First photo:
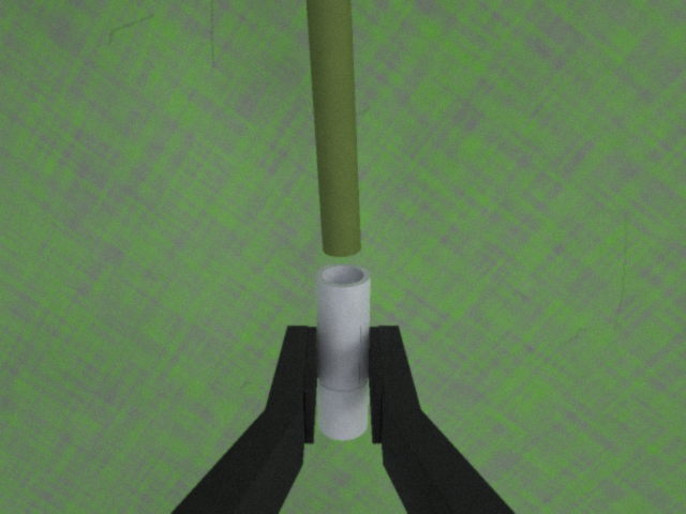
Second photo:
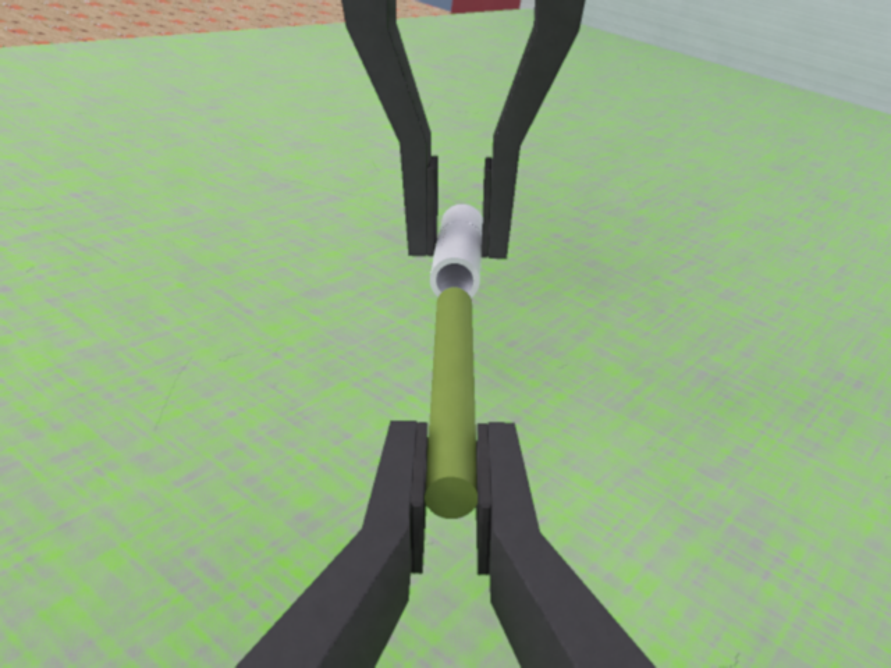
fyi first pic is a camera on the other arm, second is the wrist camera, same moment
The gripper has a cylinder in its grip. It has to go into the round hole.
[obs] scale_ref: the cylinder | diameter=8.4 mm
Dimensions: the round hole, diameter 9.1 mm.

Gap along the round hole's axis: 4 mm
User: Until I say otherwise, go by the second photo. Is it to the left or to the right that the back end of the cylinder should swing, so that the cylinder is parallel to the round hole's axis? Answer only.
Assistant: Left
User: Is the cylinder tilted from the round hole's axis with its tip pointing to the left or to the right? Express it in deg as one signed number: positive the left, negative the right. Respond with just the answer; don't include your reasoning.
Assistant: 3
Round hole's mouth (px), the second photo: x=454, y=280
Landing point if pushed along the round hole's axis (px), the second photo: x=455, y=296
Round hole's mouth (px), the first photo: x=343, y=274
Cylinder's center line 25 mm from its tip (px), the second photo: x=453, y=353
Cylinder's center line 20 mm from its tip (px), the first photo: x=337, y=160
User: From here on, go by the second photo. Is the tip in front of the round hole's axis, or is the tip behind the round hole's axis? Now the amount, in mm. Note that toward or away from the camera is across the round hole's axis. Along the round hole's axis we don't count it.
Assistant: Behind, 4 mm
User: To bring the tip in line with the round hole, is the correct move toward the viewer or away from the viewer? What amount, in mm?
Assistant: Toward, 4 mm
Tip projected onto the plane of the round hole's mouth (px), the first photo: x=341, y=266
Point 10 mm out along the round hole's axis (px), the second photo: x=452, y=297
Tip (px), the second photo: x=454, y=303
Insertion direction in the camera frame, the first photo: [0.00, 0.91, 0.41]
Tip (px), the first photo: x=341, y=249
